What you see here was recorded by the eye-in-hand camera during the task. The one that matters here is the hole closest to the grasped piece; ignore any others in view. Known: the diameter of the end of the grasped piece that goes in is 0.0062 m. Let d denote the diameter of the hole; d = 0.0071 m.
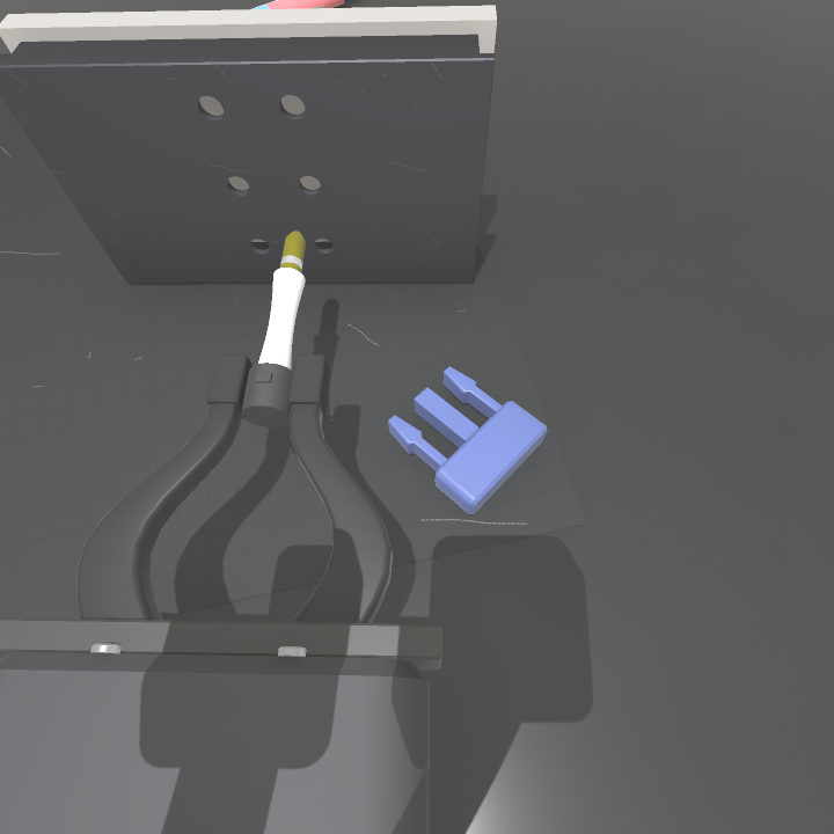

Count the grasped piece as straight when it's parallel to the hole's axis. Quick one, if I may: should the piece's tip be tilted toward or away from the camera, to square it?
Away
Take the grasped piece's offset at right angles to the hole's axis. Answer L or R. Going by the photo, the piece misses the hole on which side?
L
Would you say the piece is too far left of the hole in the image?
Yes
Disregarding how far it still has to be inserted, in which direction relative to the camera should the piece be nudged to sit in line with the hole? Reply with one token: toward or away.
toward
